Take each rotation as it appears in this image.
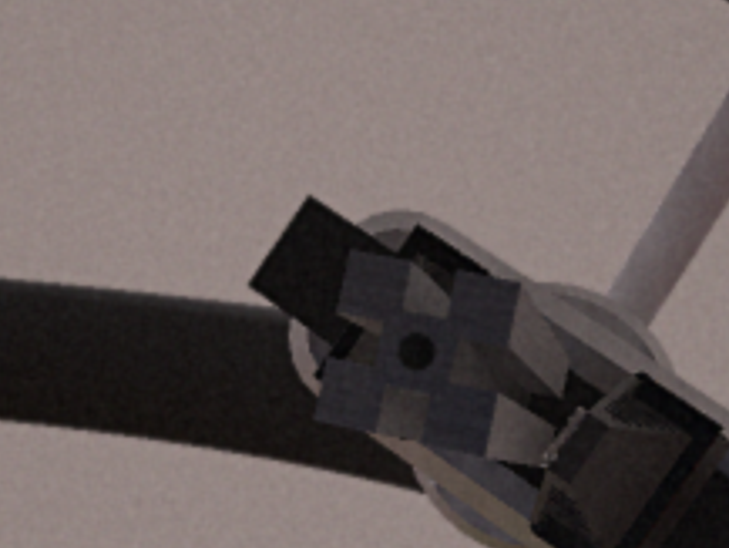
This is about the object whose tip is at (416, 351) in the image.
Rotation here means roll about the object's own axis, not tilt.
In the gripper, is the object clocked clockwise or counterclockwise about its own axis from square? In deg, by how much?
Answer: Counterclockwise, 23 deg
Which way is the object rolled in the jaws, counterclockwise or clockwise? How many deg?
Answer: Counterclockwise, 23 deg
